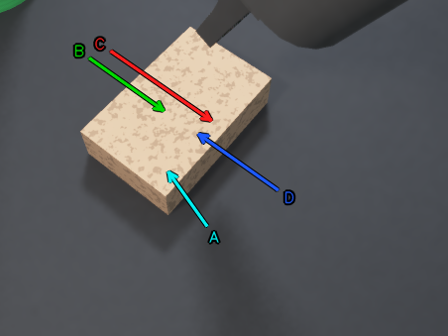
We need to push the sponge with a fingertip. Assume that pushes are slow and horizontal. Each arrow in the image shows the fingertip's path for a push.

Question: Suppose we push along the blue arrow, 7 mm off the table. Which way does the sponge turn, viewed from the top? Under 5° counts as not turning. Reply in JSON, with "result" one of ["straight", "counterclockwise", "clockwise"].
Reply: {"result": "straight"}
